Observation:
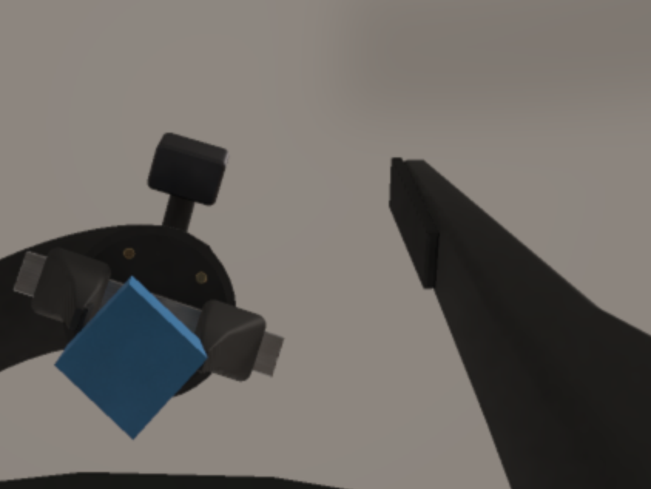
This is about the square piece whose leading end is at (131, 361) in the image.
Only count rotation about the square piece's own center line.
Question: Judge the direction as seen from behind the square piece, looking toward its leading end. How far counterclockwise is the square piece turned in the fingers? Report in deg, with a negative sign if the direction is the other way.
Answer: 25
